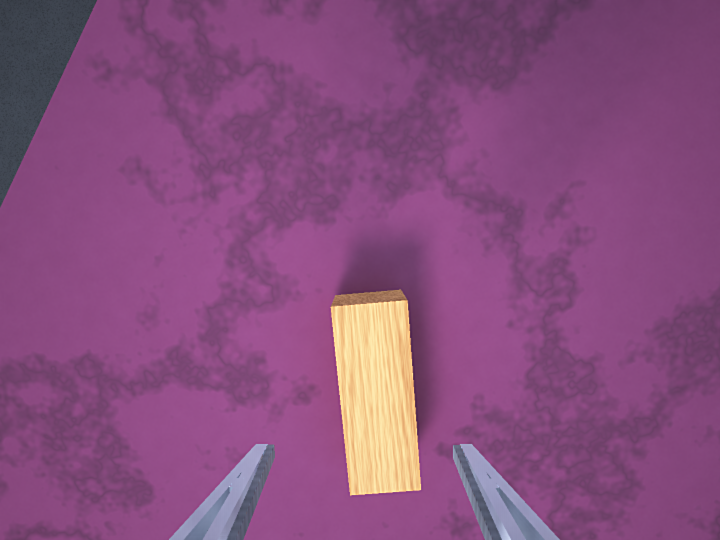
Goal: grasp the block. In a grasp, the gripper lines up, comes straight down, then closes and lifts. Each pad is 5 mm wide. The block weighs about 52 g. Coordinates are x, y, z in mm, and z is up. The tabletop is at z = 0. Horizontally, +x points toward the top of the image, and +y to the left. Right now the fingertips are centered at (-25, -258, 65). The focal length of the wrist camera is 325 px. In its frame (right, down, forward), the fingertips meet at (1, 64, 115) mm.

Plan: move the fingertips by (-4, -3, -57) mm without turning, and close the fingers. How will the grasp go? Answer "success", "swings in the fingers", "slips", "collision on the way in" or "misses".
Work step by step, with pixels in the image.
Open fingertips: (310, 383) and (429, 383)
Their height above the table: 7 mm
Way in: clear.
The fingers overlap it by 18 mm from their tips.
Width at the pads: 35 mm
Once gripped, the pads press on it about 5° from head-on.
Weight: about 52 g
Center of mass: (376, 388), 1 mm horizontally from the middle of where it's gripped
The pads can hold that.
Answer: success
